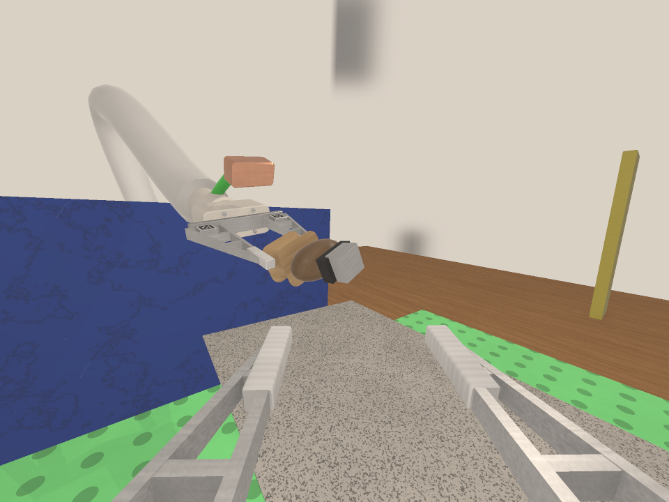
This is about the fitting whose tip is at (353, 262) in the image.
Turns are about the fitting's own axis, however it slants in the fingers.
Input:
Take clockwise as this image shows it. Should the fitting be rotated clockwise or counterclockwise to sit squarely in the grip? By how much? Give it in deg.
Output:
Clockwise, 16°
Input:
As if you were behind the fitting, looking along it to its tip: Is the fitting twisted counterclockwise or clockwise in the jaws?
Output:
Clockwise
